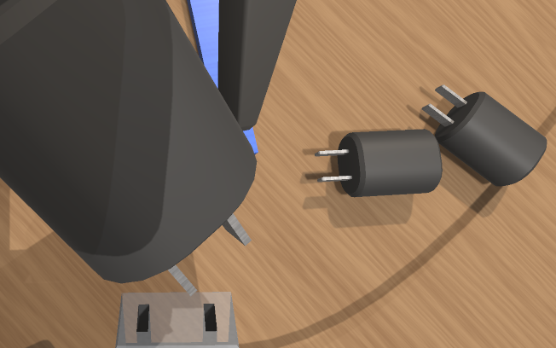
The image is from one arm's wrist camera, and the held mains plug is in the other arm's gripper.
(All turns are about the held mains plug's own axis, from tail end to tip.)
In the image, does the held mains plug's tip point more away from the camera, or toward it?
away

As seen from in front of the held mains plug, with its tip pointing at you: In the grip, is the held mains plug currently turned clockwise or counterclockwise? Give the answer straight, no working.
clockwise

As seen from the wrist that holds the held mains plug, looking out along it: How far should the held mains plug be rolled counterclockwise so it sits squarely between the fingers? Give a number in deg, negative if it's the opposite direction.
-2
